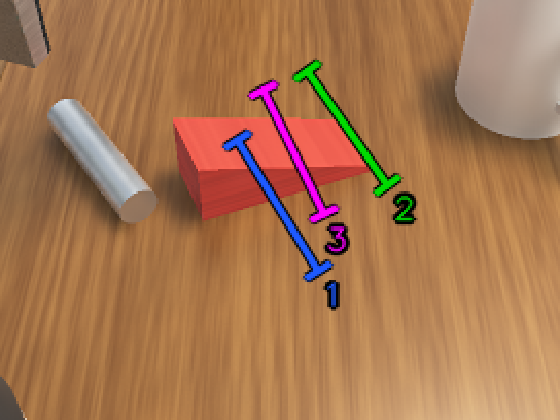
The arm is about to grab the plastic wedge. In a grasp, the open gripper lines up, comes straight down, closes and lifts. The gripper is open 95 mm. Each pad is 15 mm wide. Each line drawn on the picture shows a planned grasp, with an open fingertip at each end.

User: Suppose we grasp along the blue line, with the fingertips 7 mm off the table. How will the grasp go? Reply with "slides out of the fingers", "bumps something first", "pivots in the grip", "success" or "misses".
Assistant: success
